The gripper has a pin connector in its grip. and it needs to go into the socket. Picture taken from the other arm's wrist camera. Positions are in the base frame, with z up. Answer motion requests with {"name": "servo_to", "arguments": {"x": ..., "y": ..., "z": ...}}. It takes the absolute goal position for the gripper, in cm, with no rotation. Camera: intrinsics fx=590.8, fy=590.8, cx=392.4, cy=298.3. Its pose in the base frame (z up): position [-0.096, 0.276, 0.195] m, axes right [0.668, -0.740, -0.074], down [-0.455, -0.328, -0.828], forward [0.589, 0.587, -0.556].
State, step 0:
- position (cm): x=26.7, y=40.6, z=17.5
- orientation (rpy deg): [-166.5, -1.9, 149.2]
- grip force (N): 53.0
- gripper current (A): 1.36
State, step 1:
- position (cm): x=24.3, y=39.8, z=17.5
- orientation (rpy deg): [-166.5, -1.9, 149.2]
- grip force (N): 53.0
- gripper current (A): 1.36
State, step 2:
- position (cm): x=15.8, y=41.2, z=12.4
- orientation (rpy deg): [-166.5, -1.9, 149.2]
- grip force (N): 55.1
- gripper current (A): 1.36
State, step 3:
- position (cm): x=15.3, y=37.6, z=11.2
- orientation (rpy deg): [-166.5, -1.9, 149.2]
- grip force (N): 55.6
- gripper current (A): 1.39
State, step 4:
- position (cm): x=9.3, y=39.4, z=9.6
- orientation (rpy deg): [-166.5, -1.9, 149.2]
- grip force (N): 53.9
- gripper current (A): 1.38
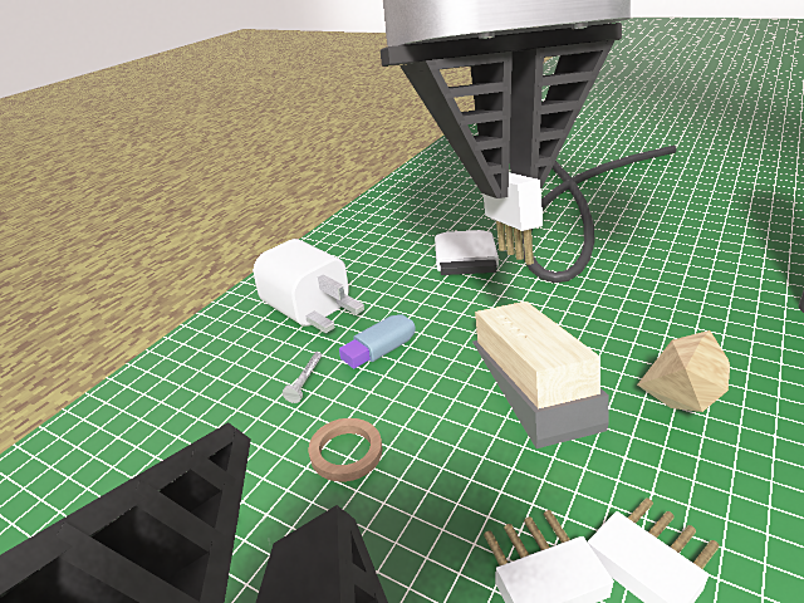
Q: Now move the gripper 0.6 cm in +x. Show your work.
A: Now at x=9.3, y=39.4, z=9.6
Move by x=0.6, y=0.0, z=0.0
x: 9.3 + 0.6 = 9.9
y: 39.4 + 0.0 = 39.4
z: 9.6 + 0.0 = 9.6
=> {"name": "servo_to", "arguments": {"x": 9.9, "y": 39.4, "z": 9.6}}
